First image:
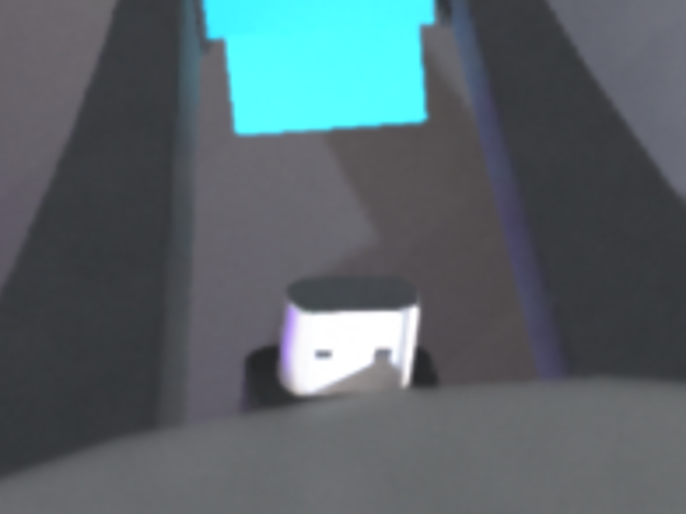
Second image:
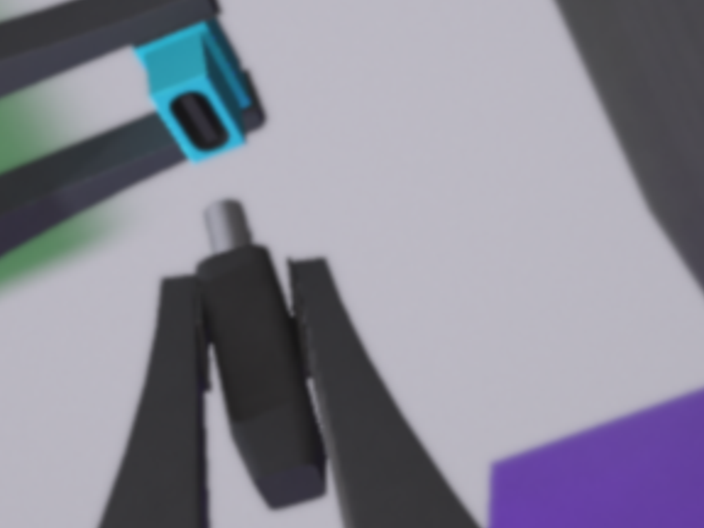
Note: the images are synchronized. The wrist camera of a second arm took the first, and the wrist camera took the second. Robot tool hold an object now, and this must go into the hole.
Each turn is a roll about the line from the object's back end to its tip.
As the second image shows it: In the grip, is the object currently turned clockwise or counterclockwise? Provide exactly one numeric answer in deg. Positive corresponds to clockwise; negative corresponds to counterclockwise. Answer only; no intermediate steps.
-7
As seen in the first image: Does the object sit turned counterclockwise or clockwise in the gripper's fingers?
Clockwise
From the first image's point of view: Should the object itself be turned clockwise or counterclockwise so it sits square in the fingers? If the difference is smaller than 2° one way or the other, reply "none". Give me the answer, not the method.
Counterclockwise
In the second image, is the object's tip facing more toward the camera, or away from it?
Away
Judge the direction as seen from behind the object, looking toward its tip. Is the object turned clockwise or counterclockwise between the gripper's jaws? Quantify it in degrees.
7° counterclockwise
